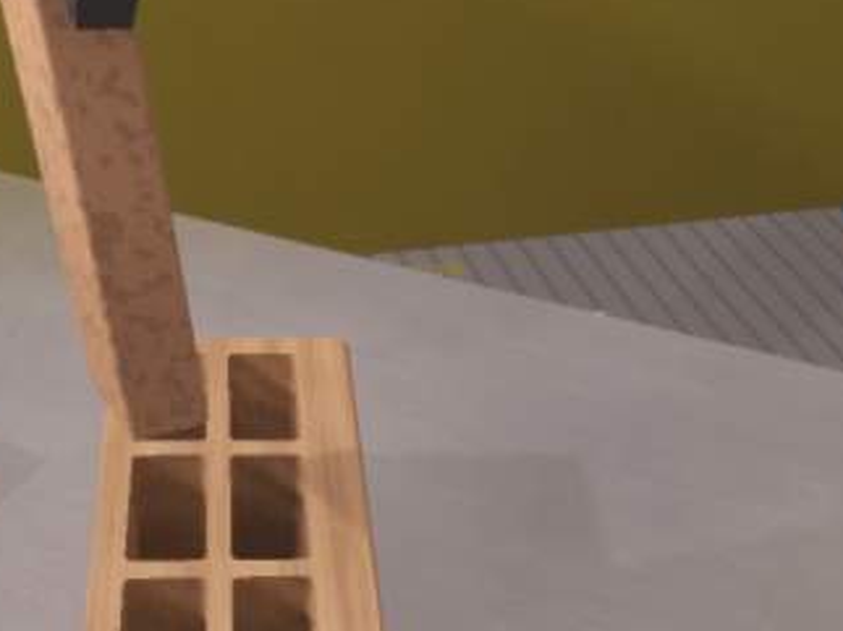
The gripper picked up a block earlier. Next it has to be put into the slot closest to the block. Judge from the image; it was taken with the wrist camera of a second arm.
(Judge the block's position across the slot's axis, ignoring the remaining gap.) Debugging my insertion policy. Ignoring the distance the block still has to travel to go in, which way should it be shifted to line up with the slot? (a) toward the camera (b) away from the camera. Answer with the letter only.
b
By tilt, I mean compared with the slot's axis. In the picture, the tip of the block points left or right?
right
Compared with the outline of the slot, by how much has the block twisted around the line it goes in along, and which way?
Anticlockwise, 19°.
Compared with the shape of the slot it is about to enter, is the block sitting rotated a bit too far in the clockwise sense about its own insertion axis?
No
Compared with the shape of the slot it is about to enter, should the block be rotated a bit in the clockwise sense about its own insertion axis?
Yes
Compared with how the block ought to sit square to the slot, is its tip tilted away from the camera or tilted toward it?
Toward it
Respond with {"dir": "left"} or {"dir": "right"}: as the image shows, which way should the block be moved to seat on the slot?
{"dir": "right"}
